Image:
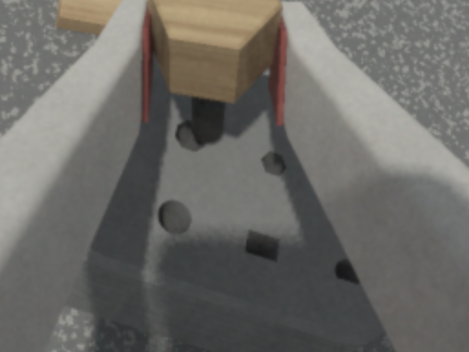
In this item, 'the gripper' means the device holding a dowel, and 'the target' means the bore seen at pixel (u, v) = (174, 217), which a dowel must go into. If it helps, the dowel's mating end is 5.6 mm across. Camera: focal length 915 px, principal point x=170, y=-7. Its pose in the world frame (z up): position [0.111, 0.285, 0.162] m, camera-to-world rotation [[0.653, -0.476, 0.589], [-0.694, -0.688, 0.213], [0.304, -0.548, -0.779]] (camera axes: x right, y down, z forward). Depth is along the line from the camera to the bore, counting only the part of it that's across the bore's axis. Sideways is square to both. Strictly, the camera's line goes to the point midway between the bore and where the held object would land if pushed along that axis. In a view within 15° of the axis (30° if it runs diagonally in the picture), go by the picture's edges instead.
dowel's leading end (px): x=207, y=128
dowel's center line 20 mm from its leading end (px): x=210, y=67
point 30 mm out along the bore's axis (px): x=240, y=140
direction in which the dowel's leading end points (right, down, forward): [0.01, 0.60, 0.80]
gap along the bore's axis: 2 mm
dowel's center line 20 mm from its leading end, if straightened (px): x=249, y=74
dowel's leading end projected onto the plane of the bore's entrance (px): x=203, y=133
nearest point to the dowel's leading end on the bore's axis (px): x=178, y=212
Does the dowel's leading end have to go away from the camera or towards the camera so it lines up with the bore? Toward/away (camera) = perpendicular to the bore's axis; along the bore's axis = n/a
towards
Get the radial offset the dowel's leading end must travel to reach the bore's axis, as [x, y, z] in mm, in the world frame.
[-15.4, -7.1, 0.0]
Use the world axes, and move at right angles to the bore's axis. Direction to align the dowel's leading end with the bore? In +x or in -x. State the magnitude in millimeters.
15 mm -x
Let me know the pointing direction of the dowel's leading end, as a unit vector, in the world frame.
[0.19, -0.25, -0.95]
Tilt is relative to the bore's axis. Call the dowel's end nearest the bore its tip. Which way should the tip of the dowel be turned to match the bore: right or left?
Left
